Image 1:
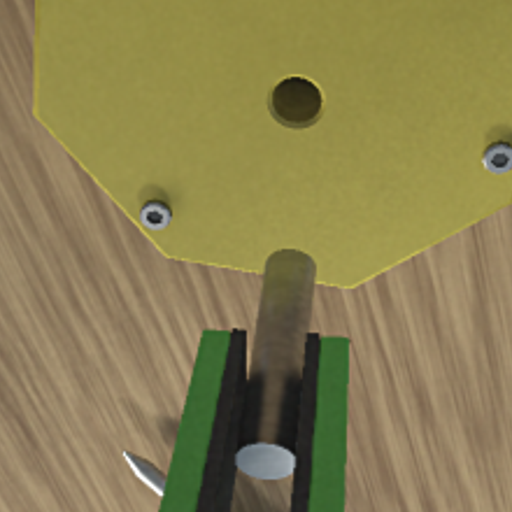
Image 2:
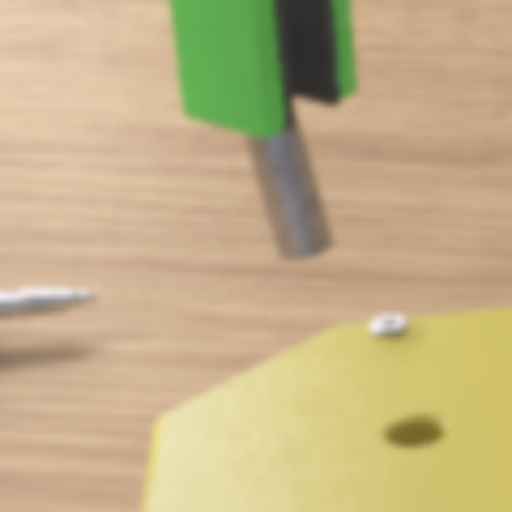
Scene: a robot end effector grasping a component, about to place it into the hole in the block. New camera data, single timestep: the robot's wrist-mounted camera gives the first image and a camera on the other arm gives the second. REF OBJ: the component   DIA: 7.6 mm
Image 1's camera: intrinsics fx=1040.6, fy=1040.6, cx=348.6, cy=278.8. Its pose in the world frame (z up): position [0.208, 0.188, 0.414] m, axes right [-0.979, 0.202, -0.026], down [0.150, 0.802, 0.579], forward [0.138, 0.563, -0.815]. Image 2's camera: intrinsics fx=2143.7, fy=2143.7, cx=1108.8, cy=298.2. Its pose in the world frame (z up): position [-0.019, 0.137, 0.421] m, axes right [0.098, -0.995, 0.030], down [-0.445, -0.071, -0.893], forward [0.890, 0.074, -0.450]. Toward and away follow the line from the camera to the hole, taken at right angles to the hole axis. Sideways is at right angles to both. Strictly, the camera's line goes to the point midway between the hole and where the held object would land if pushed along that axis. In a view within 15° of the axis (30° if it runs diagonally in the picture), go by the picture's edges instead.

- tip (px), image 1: (290, 267)
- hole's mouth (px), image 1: (296, 102)
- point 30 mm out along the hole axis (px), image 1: (281, 199)
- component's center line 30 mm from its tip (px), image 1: (269, 435)
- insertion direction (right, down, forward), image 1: [0.03, -0.58, 0.82]
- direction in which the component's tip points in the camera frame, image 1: [0.05, -0.71, 0.70]
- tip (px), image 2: (307, 250)
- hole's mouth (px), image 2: (417, 430)
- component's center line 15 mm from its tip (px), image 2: (277, 148)
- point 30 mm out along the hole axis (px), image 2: (391, 240)
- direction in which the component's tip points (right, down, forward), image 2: [0.13, 0.92, 0.38]
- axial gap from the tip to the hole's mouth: 26 mm
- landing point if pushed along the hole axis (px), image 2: (332, 416)
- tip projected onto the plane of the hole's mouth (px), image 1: (302, 177)
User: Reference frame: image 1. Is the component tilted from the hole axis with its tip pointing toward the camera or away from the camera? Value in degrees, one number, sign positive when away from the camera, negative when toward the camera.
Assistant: -10.1
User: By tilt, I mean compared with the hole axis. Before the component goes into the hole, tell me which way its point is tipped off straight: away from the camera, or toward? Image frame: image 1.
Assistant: Toward
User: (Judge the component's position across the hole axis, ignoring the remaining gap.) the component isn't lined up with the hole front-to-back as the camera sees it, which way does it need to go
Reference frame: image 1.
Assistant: forward, toward the camera
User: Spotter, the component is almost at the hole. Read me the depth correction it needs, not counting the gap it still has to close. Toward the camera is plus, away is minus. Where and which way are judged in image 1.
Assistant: +13 mm
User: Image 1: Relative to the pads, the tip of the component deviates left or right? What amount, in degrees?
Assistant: right, 1.2°
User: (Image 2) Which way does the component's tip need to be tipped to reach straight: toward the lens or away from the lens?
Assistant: Away from the lens, by 7.3°.
